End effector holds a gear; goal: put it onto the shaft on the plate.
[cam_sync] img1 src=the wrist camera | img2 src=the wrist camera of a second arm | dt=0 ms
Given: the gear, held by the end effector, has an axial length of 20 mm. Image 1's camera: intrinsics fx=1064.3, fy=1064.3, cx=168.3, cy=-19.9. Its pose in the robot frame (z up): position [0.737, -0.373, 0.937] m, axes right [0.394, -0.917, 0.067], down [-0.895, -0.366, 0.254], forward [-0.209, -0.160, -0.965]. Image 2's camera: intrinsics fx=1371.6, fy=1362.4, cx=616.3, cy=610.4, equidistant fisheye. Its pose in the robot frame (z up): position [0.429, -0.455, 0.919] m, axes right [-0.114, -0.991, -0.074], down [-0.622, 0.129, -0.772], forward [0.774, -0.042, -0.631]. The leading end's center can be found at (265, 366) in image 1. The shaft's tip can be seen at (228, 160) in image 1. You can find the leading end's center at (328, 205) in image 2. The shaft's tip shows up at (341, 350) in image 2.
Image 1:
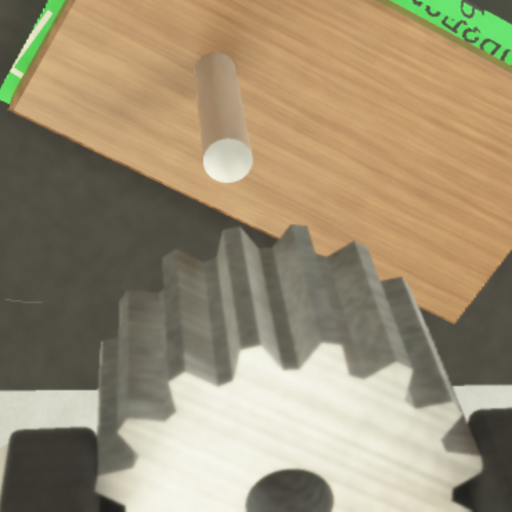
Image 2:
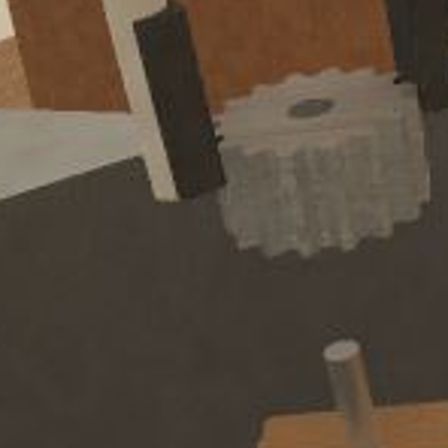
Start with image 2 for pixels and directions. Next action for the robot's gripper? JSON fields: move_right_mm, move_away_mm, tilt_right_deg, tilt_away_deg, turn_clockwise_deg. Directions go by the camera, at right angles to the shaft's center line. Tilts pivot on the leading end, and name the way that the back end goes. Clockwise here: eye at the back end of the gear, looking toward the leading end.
{"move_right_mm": -3.7, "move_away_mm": 6.6, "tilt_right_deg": -1, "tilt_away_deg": 0, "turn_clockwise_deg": 0}
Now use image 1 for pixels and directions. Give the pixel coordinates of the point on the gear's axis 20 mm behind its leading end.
(289, 500)
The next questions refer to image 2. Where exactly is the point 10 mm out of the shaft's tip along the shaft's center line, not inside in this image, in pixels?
(332, 310)
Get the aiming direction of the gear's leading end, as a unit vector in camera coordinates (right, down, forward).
[0.05, 0.71, 0.70]
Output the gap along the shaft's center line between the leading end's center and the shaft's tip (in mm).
36.7 mm
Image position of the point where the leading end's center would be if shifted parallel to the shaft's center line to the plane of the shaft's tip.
(362, 362)
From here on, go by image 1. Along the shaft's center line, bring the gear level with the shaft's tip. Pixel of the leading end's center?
(239, 203)
